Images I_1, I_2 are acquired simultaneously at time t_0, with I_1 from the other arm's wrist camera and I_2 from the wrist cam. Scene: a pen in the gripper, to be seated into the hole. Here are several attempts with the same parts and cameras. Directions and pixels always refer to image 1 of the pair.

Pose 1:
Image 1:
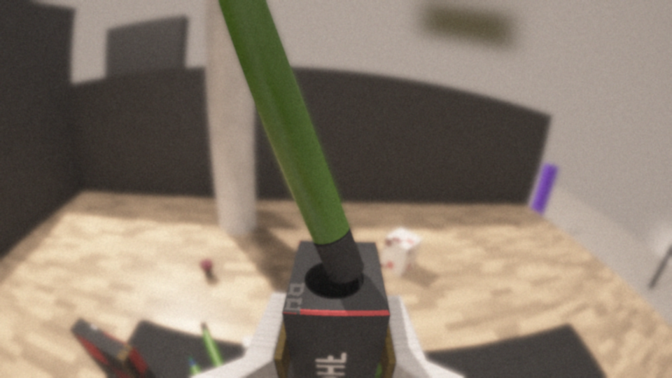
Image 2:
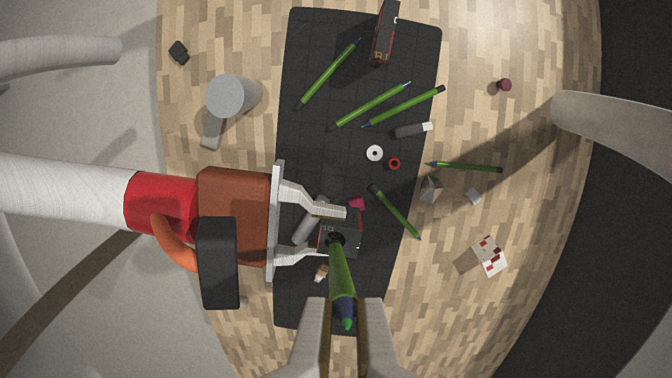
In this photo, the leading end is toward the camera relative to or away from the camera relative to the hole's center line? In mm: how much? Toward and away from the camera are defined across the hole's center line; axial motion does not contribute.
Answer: Away, 0.7 mm
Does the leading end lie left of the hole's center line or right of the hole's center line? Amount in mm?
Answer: Right, 3.5 mm
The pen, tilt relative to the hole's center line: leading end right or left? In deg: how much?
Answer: Right, 20°
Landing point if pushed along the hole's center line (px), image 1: (347, 277)
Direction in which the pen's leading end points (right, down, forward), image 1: [0.32, 0.88, 0.35]

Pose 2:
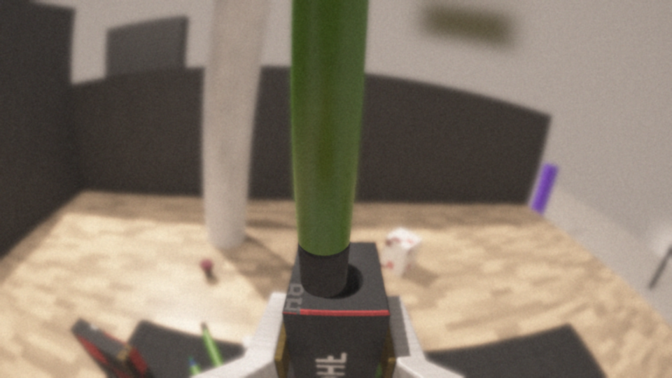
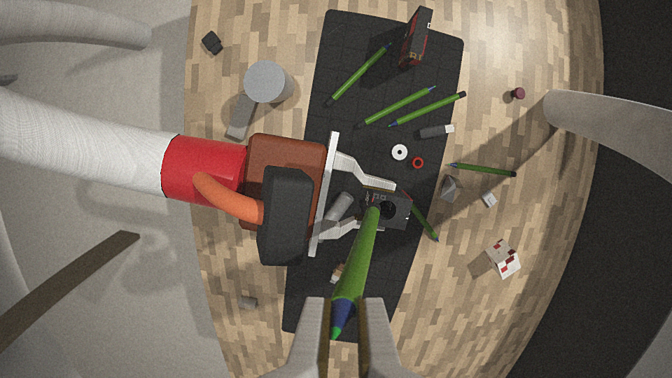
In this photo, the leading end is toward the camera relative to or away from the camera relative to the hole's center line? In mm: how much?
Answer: Toward, 11.1 mm
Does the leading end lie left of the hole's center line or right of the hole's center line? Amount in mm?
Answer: Left, 2.6 mm
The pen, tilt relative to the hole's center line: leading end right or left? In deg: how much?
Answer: Left, 1°
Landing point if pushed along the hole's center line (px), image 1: (323, 308)
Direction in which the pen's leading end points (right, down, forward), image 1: [-0.04, 0.84, 0.54]

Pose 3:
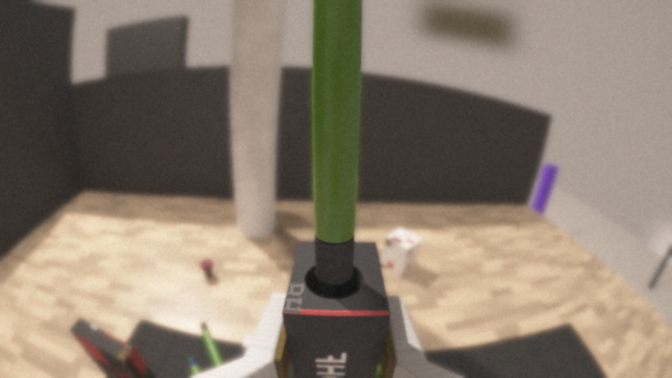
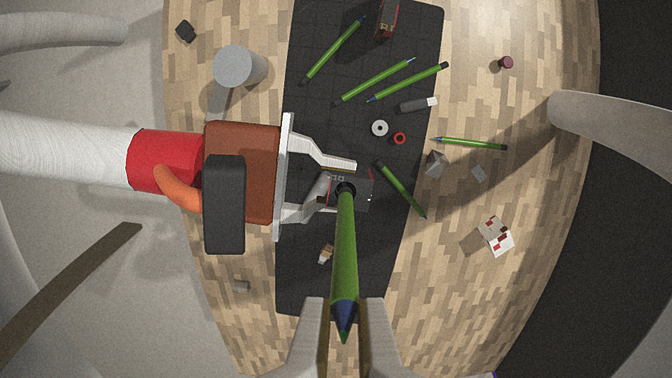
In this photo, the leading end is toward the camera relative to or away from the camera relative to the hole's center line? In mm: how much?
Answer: 0.0 mm
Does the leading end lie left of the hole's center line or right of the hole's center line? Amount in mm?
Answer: 0.0 mm
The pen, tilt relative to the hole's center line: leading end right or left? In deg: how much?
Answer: 0°
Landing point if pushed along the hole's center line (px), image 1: (334, 278)
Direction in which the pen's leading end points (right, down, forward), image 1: [-0.01, 0.92, 0.38]

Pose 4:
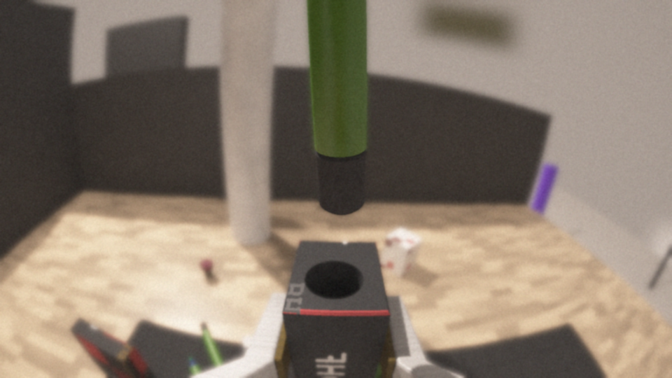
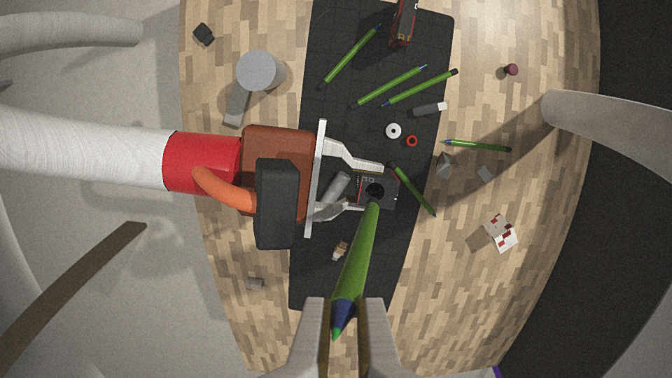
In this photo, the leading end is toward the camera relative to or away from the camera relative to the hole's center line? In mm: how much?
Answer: Toward, 3.0 mm
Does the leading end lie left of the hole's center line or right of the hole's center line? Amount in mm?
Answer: Right, 1.5 mm
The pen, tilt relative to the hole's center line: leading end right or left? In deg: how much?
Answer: Right, 2°
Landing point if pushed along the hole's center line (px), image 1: (339, 286)
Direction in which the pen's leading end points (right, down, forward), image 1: [0.03, 0.84, 0.54]

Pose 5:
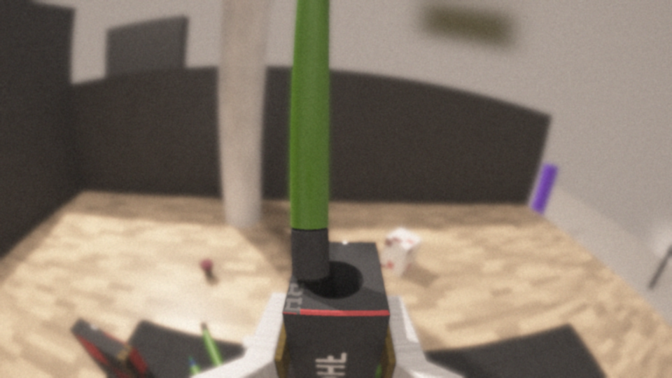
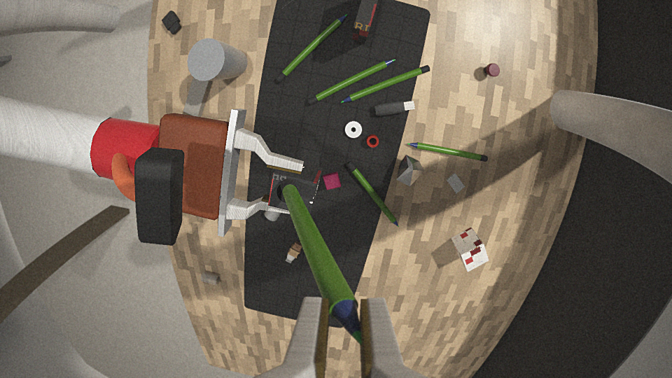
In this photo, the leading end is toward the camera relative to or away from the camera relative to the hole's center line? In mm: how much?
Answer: Toward, 0.6 mm
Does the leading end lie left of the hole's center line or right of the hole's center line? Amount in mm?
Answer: Left, 6.2 mm
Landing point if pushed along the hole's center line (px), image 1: (310, 280)
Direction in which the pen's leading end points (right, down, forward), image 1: [0.00, 1.00, 0.04]

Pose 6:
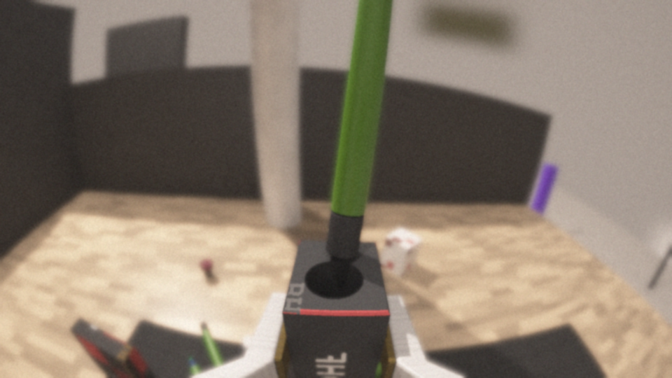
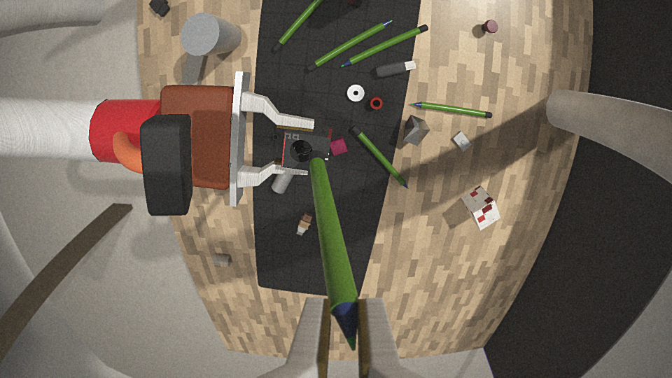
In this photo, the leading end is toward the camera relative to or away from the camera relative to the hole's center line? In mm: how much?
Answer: Away, 10.4 mm
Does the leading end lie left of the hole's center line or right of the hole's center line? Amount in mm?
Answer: Right, 1.9 mm
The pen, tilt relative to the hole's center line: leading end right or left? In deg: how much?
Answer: Left, 6°
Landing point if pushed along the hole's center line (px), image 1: (341, 255)
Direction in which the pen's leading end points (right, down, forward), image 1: [-0.13, 0.97, 0.22]
